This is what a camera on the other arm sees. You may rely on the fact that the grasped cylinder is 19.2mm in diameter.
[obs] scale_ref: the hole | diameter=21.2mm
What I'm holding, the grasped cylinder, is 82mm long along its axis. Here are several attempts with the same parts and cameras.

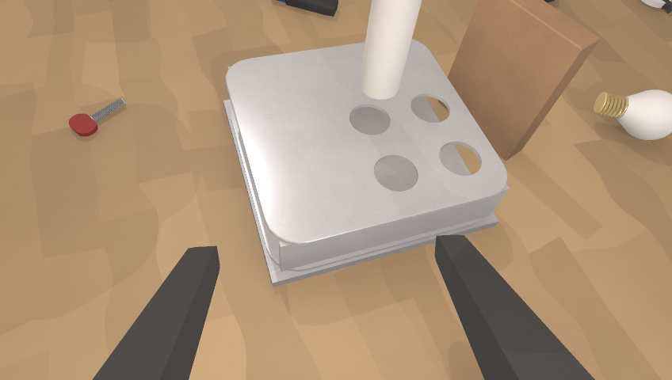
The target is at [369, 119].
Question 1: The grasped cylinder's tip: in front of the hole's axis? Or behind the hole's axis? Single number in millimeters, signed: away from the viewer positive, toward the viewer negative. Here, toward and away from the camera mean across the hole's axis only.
4.6
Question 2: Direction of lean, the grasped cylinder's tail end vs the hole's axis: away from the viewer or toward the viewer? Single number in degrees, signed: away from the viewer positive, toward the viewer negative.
-1
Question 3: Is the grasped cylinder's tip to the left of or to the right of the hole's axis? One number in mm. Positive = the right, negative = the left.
0.4
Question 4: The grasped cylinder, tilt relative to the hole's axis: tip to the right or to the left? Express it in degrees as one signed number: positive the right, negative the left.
1
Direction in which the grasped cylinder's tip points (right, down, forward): [-0.08, 0.54, 0.84]

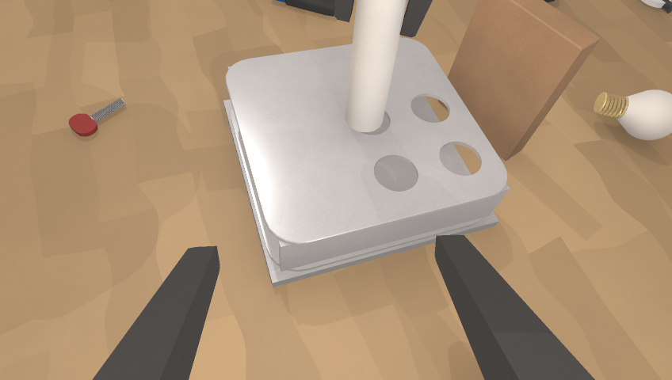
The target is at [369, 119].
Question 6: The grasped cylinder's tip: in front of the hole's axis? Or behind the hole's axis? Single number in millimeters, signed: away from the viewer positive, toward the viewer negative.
-0.7
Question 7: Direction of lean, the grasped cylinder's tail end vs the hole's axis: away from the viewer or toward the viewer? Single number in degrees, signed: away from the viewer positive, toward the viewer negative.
0
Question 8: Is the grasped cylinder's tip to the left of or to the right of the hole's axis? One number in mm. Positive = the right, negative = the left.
-3.1
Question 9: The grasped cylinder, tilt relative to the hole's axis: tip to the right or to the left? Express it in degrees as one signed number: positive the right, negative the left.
3
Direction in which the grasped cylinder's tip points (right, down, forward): [-0.05, 0.57, 0.82]

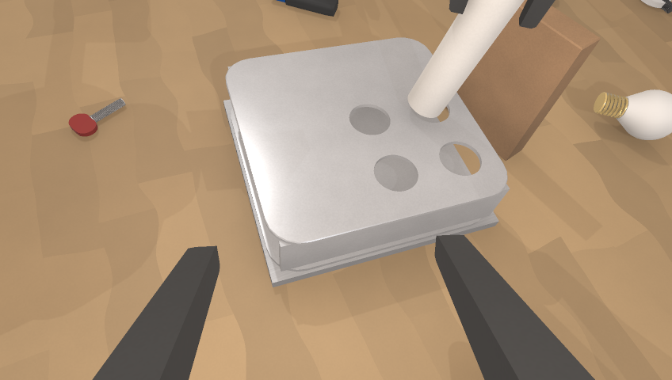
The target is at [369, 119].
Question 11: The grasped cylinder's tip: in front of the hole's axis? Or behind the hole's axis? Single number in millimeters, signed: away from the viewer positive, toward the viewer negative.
15.8
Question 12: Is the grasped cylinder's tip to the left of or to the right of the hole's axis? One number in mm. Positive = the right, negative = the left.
24.5
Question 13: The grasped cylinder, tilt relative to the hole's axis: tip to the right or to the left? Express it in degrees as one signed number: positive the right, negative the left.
-12
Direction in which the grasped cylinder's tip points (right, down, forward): [-0.30, 0.52, 0.80]

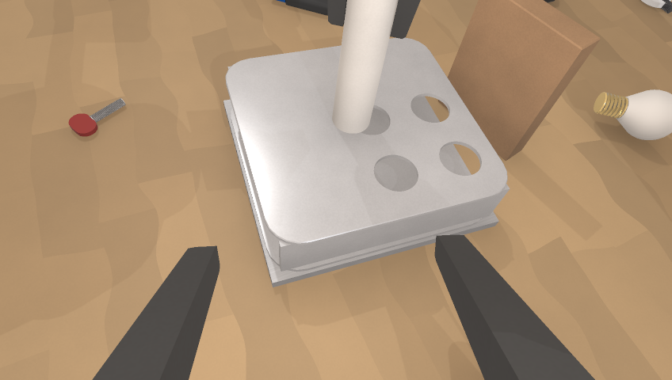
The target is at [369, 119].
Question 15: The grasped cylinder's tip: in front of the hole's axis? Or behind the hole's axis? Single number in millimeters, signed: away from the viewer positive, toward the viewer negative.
-2.7
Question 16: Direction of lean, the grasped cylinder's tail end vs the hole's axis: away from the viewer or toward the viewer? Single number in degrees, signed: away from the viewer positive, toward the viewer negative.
0
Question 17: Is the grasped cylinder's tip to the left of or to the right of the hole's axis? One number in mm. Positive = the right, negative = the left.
-9.4
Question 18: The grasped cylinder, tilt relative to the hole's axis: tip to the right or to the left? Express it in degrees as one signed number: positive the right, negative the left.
0
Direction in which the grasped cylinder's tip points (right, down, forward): [-0.10, 0.55, 0.83]

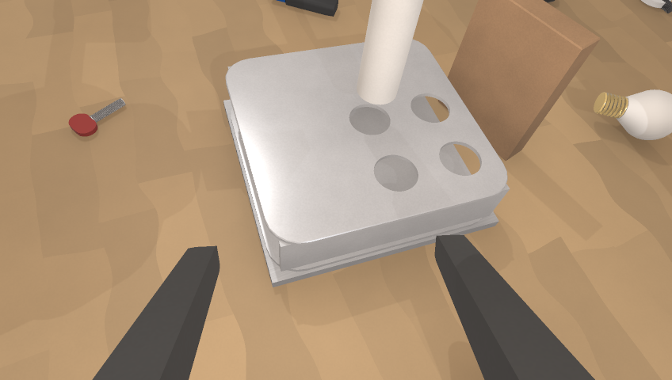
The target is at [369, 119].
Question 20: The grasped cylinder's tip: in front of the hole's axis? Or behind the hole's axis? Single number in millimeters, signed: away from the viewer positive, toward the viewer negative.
0.0
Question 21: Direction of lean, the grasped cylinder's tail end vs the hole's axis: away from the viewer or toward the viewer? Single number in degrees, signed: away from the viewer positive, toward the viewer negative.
0
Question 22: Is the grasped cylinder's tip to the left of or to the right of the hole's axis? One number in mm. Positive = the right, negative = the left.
0.0
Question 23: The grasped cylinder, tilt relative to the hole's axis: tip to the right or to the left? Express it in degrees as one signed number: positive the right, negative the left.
0
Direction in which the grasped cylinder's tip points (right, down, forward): [-0.10, 0.55, 0.83]

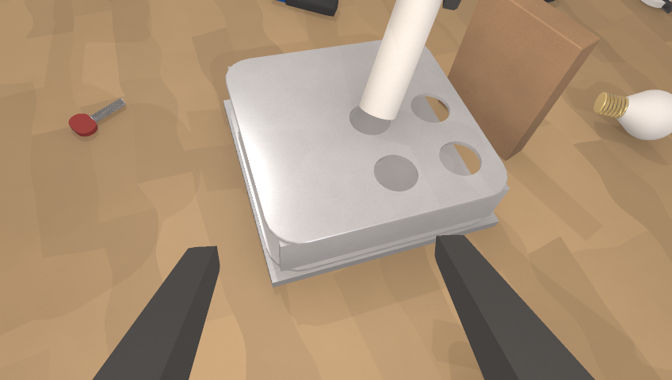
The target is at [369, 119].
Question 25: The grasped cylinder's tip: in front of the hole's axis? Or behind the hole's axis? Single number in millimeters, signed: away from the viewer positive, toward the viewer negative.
1.9
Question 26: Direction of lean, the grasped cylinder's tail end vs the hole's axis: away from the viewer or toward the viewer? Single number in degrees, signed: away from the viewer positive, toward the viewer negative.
28
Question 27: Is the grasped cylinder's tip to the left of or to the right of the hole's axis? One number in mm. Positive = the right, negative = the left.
2.8
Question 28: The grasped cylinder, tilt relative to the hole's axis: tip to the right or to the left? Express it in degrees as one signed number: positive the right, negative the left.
-7
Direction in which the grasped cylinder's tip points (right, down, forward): [-0.30, 0.83, 0.47]

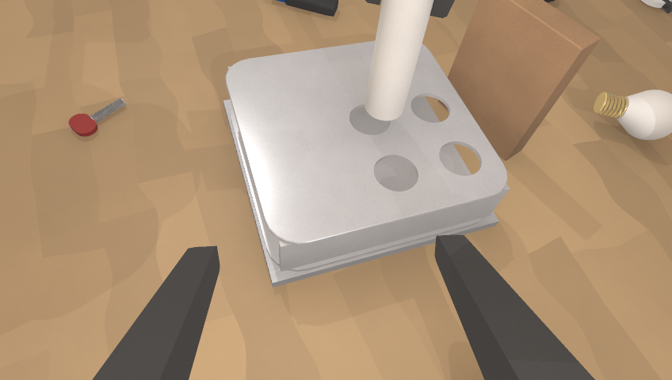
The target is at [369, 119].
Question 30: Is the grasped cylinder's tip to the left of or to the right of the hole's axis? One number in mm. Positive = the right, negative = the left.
5.3
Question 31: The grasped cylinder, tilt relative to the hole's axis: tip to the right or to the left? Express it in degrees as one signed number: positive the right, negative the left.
1
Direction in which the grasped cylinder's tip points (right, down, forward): [-0.07, 0.56, 0.83]

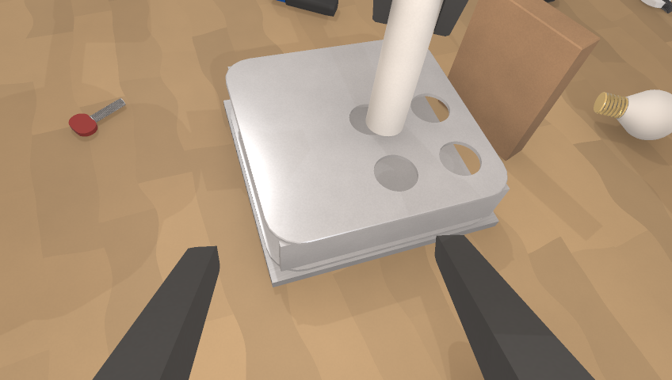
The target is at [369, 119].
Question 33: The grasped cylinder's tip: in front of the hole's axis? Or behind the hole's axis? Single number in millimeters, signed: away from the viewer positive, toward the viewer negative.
-1.7
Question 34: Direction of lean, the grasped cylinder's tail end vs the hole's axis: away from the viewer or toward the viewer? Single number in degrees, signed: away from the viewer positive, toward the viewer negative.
5
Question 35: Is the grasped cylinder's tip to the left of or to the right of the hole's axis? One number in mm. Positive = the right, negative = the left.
7.6
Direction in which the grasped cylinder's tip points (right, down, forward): [-0.12, 0.63, 0.77]
